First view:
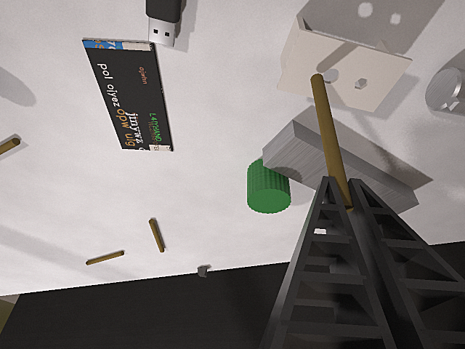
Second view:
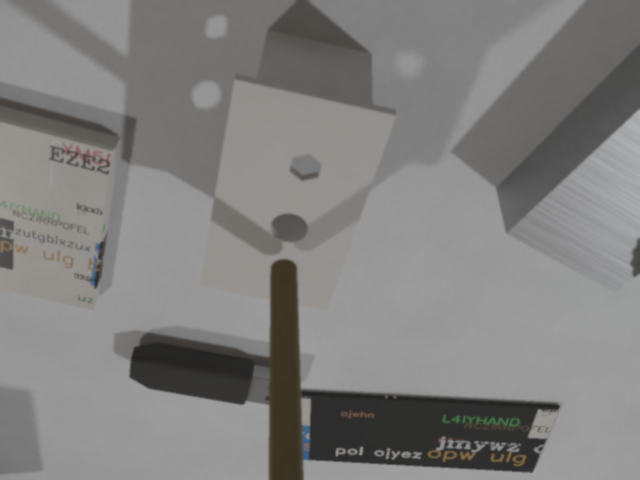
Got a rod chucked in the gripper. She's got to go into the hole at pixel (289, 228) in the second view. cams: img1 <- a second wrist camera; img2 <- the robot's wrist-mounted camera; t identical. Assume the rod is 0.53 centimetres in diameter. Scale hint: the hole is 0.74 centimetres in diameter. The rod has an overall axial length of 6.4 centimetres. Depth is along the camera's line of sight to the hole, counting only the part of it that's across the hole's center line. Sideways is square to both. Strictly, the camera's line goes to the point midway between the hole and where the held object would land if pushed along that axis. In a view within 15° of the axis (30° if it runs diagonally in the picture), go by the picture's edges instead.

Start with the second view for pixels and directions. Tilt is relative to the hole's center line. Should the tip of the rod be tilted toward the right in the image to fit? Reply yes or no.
yes
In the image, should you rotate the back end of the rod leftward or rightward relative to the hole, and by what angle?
Leftward, 5°
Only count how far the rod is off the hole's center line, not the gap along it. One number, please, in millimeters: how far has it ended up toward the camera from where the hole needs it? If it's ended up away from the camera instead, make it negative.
-7.2 mm
